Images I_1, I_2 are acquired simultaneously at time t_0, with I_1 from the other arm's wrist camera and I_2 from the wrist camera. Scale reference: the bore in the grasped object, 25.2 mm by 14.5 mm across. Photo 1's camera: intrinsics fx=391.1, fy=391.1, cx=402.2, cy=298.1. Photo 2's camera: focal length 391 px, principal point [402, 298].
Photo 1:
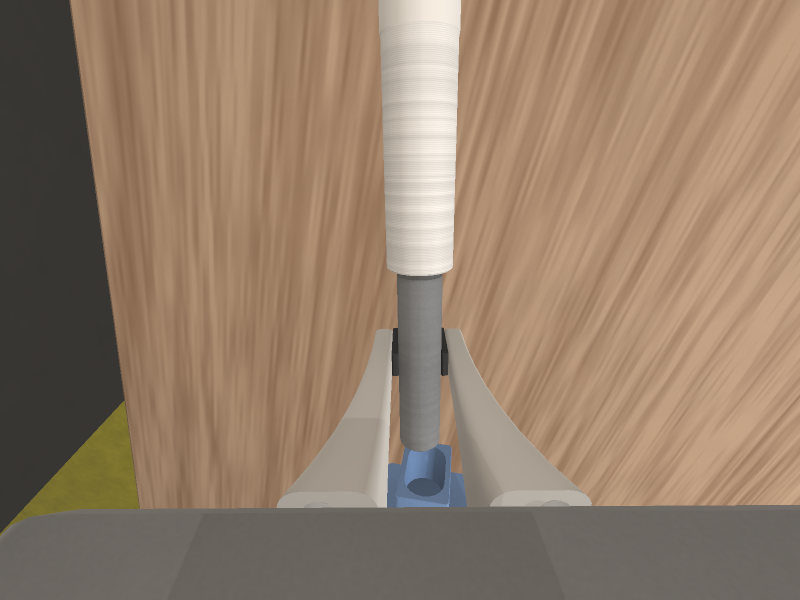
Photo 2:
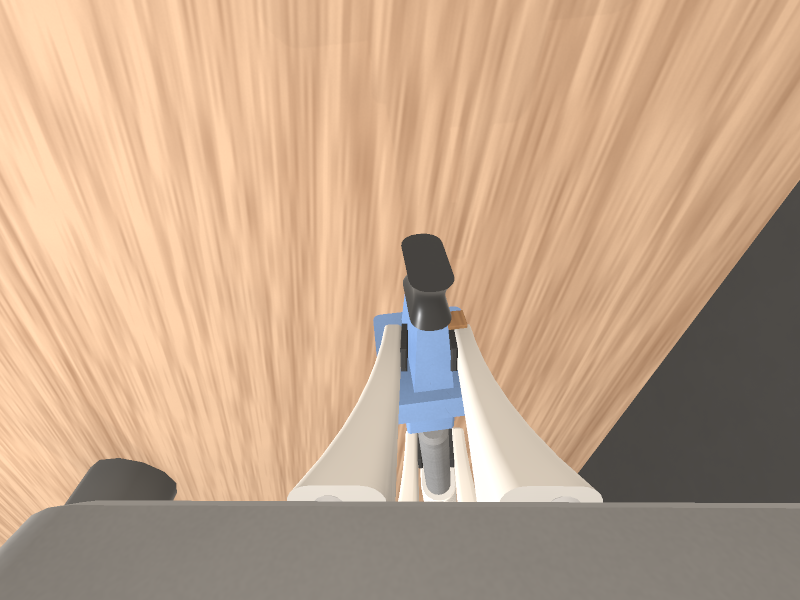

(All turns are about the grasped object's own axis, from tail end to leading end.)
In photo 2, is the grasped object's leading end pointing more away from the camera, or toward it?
Away

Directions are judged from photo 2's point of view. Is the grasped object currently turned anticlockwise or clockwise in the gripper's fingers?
Anticlockwise

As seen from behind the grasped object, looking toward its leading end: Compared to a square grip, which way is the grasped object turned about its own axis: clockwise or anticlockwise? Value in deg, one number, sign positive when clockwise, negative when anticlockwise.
-8.1

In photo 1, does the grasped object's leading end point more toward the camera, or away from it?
Toward

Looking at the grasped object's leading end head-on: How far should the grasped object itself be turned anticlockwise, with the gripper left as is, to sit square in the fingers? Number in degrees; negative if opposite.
8.1
